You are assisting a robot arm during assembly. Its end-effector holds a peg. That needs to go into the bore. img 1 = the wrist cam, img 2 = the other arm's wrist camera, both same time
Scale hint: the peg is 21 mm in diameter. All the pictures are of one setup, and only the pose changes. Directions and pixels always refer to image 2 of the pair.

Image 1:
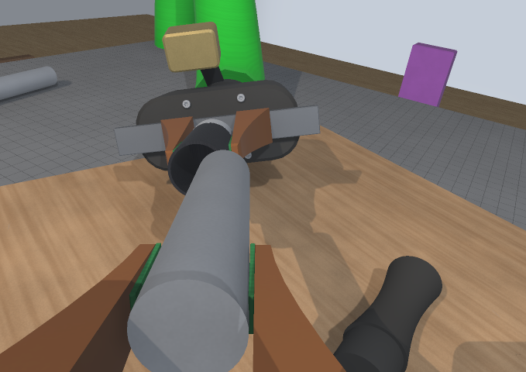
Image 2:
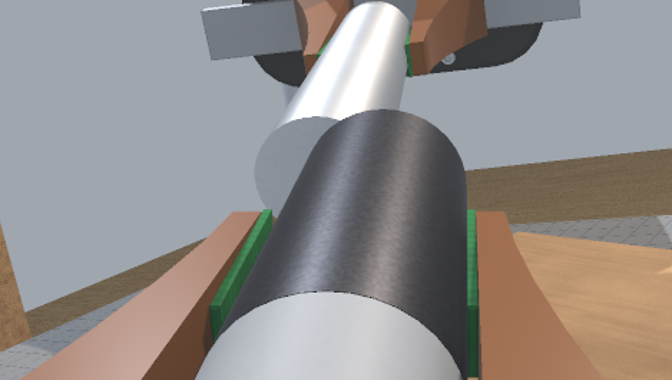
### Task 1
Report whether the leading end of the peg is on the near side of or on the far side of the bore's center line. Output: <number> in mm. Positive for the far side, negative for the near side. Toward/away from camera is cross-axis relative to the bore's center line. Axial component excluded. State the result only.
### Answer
5.4
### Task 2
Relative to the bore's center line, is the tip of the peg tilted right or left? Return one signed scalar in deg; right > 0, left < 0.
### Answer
1
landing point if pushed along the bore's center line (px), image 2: [311, 195]

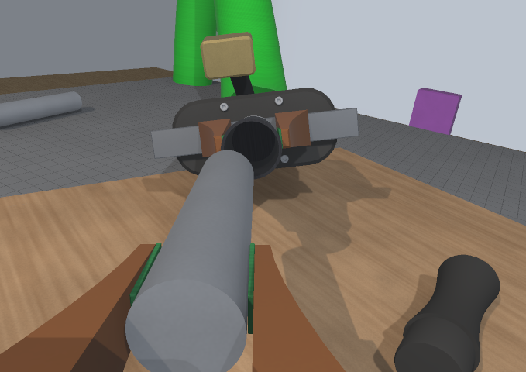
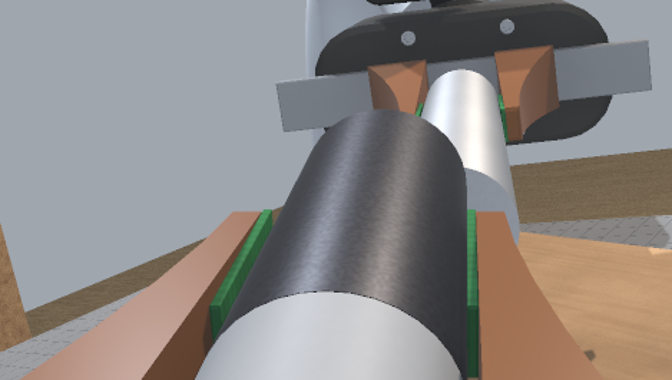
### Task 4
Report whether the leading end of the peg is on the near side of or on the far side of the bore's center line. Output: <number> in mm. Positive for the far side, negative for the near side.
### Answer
7.8
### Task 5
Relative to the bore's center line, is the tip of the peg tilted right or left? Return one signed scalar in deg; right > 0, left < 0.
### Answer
-1
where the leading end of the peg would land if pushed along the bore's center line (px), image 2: [454, 240]

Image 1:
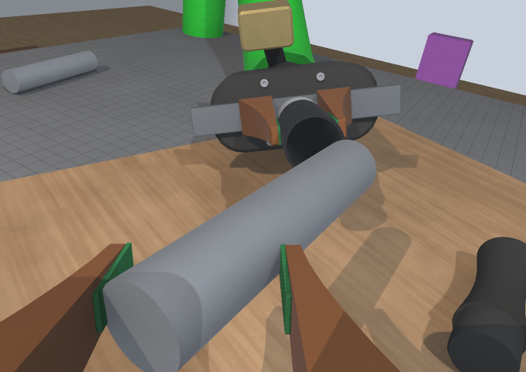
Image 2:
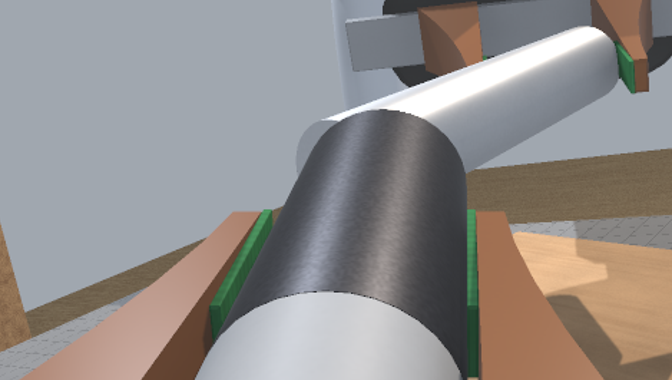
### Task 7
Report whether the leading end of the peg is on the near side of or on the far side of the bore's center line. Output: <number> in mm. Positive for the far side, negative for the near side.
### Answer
8.7
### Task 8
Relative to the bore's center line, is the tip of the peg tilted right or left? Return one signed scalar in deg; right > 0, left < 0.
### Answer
-32
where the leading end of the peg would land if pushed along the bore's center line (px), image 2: [322, 220]

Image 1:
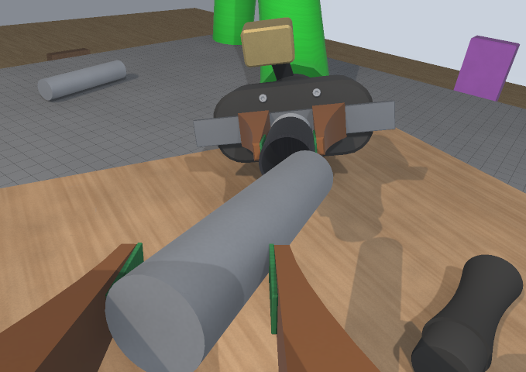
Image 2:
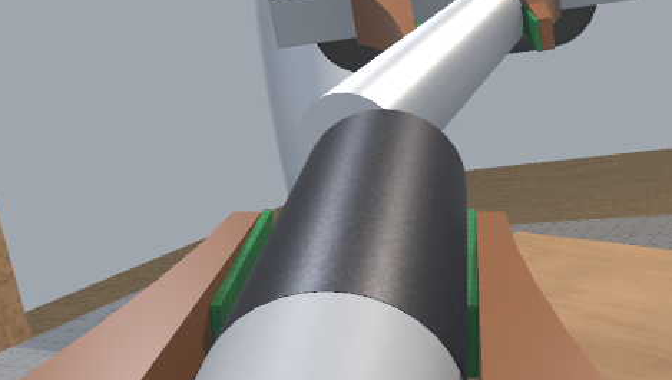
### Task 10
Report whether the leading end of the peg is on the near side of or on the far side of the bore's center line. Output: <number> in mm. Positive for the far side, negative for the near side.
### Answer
3.8
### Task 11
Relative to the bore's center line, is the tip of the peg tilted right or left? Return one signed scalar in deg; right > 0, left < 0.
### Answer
-15
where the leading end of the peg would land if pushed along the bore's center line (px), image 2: [333, 194]
